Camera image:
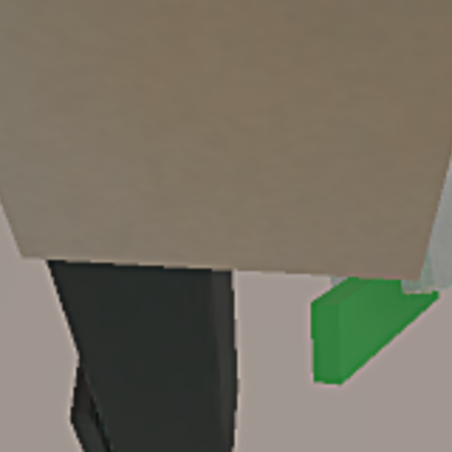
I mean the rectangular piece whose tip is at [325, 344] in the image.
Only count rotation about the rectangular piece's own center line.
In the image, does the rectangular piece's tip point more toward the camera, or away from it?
Toward
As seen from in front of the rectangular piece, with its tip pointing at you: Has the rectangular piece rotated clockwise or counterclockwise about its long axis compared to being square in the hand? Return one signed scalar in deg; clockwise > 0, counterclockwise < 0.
17
